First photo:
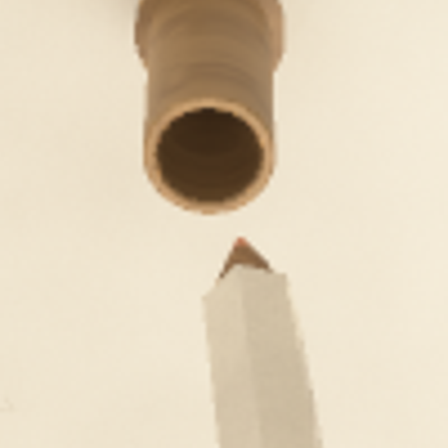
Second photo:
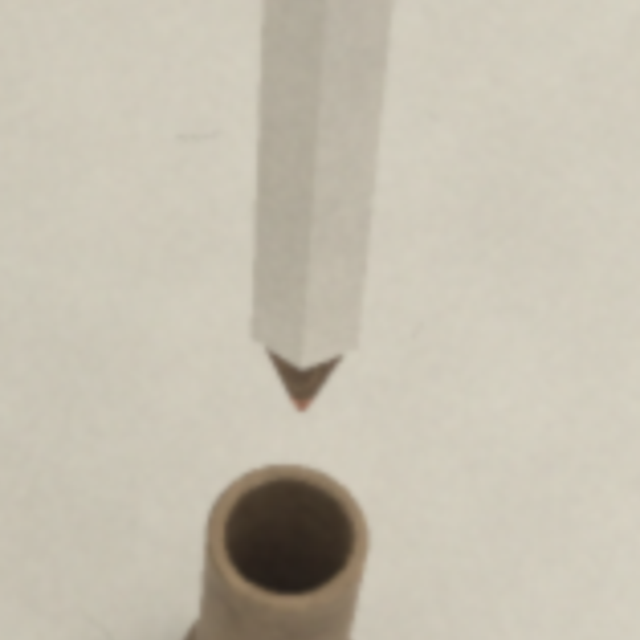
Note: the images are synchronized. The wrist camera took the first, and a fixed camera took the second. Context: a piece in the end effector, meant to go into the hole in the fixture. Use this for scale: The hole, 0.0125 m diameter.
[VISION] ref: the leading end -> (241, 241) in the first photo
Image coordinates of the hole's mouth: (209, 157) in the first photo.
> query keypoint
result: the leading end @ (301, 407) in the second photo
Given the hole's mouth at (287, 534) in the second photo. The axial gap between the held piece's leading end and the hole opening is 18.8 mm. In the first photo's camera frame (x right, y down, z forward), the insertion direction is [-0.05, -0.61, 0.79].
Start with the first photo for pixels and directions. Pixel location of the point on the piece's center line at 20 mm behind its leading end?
(254, 334)

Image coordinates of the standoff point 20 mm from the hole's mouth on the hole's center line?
(208, 241)

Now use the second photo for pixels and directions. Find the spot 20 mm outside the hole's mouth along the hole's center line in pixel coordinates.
(301, 437)

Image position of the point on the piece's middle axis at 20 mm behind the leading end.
(310, 280)

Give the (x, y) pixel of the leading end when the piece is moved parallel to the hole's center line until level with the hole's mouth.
(288, 501)

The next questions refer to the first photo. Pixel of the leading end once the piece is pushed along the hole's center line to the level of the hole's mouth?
(239, 161)

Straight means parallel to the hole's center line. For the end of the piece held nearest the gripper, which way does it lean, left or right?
right
